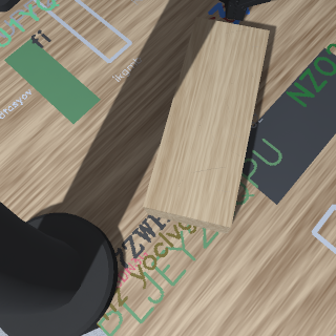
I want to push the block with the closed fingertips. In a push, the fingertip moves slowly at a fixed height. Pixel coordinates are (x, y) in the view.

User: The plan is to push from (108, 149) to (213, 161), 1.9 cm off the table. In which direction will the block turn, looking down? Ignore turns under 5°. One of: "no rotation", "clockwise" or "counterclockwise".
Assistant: counterclockwise
